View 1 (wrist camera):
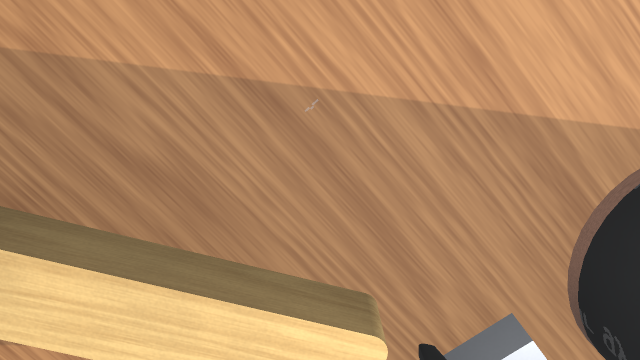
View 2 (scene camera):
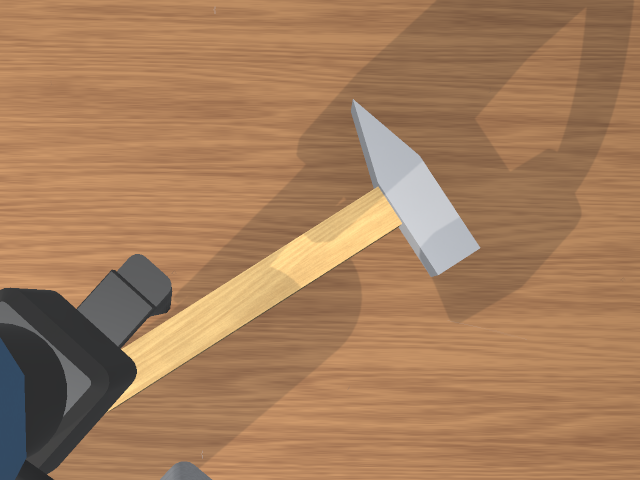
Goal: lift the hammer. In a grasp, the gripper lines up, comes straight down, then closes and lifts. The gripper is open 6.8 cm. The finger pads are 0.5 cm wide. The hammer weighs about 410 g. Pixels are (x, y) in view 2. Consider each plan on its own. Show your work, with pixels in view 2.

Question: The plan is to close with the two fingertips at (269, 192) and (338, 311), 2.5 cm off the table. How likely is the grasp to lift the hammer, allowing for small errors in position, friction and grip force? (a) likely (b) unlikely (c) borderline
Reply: Way in: clear.
Between the pads: nothing. They close 0.6 cm short of it.
Answer: b

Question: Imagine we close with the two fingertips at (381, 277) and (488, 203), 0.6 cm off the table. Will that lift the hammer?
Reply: Way in: clear.
The fingers overlap it by 1.9 cm from their tips.
Width at the pads: 2.4 cm
Once gripped, the pads press on it head-on.
Weight: about 410 g
Center of mass: (394, 210), 2.7 cm horizontally from the middle of where it's gripped
The pads can hold that.
Answer: Yes.

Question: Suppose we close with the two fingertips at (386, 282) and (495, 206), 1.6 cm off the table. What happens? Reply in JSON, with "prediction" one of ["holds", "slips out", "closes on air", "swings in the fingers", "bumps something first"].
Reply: Way in: clear.
The fingers overlap it by 0.9 cm from their tips.
Width at the pads: 2.4 cm
Once gripped, the pads press on it head-on.
Weight: about 410 g
Center of mass: (394, 210), 3.0 cm horizontally from the middle of where it's gripped
The pads can hold that.
Answer: {"prediction": "holds"}
